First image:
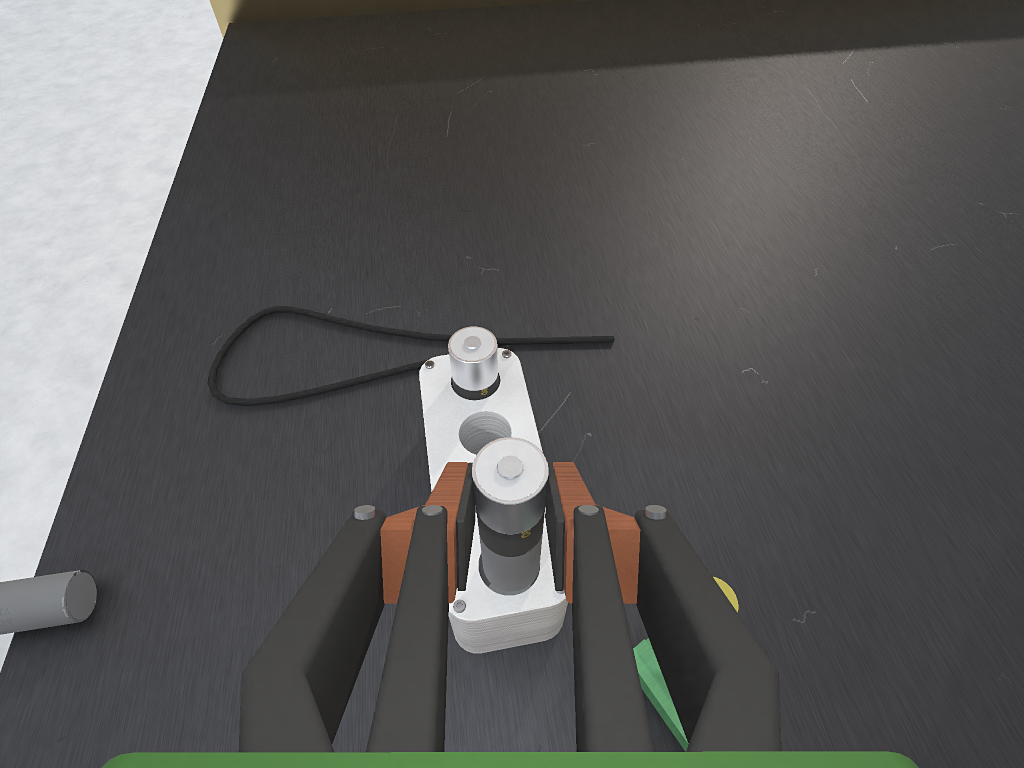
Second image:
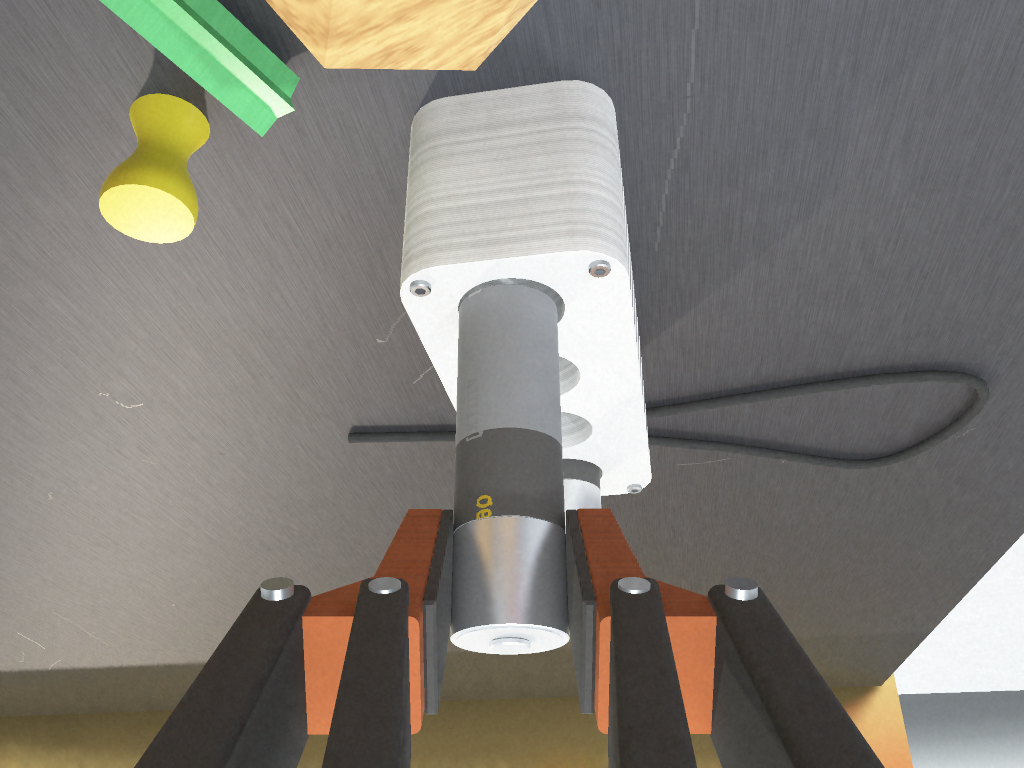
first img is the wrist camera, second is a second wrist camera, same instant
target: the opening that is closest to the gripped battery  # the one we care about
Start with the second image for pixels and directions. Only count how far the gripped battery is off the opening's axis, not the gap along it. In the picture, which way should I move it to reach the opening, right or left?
right
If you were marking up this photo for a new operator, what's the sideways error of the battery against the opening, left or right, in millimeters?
Left, 0.8 mm
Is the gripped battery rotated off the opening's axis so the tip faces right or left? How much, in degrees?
0°
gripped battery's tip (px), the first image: (511, 563)
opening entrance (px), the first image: (509, 564)
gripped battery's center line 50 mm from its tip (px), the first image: (510, 501)
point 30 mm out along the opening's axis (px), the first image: (508, 530)
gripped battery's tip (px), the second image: (508, 311)
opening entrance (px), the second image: (511, 309)
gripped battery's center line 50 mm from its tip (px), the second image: (509, 533)
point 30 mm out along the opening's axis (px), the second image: (512, 435)
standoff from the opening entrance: 0.2 mm
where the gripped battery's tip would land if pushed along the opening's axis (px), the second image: (508, 310)
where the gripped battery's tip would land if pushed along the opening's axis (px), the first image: (511, 563)
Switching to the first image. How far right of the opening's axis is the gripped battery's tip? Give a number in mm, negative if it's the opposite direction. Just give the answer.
0.8
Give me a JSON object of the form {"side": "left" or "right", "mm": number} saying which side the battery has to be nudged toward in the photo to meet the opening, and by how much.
{"side": "left", "mm": 0.8}
